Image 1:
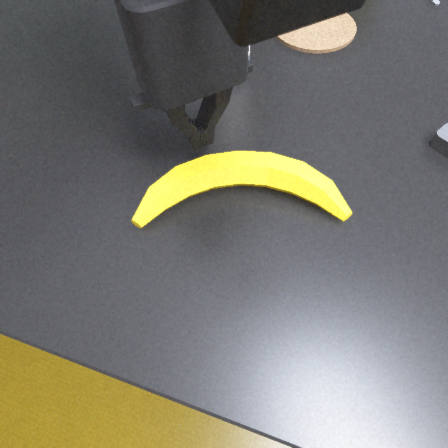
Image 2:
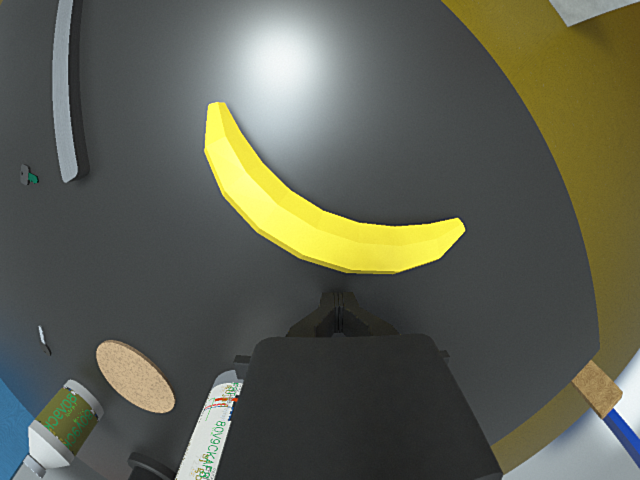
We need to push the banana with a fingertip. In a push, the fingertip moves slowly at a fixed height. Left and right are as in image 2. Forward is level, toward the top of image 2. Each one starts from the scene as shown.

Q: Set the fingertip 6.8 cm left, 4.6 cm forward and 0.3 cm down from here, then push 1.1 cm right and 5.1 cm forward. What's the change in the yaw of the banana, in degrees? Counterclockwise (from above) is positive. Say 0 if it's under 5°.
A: -20

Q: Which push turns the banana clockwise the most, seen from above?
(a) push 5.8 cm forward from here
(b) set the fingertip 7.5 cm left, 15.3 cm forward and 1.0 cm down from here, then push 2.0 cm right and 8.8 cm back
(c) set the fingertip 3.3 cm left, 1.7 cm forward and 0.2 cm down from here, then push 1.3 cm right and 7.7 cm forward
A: (c)
